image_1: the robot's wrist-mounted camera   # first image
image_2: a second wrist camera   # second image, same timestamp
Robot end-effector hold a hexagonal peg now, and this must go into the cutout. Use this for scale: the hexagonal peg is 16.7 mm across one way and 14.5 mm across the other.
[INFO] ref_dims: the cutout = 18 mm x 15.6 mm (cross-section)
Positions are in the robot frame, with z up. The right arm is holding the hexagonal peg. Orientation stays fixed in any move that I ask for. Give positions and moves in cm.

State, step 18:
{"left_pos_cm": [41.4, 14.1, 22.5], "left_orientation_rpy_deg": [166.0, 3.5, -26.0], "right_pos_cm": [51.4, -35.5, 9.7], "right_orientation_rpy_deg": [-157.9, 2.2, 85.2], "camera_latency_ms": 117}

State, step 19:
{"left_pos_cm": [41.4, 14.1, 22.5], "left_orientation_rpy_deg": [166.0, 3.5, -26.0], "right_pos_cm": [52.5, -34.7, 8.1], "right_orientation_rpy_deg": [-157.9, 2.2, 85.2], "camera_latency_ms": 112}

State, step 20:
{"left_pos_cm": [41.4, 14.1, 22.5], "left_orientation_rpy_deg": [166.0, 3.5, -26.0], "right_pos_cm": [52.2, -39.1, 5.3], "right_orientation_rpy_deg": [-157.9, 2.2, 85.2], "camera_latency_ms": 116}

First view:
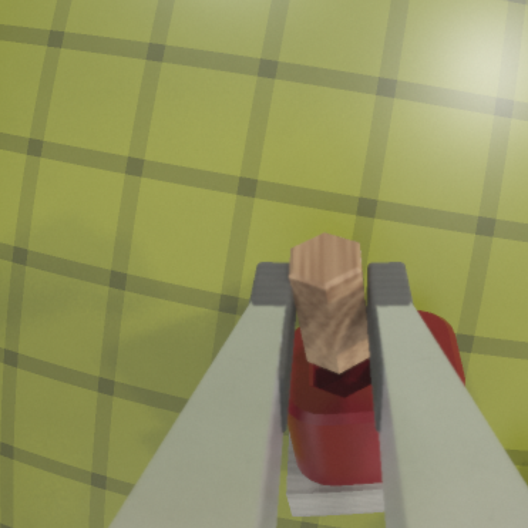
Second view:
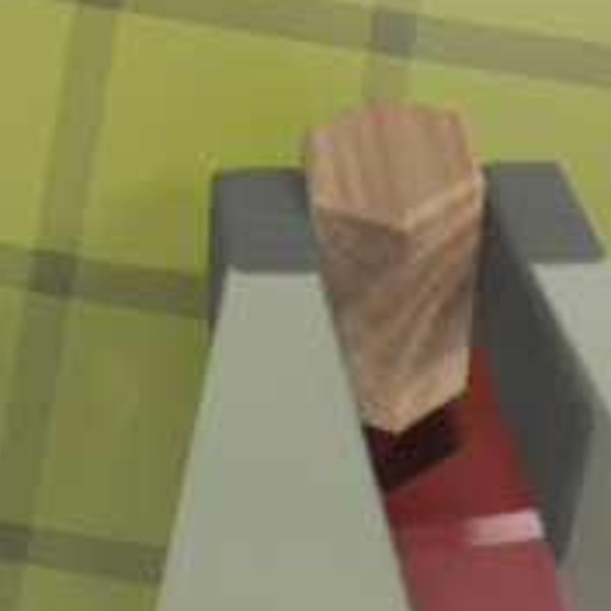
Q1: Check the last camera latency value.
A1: 116 ms
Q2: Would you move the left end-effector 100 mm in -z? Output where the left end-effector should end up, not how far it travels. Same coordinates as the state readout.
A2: [41.4, 14.1, 12.5]
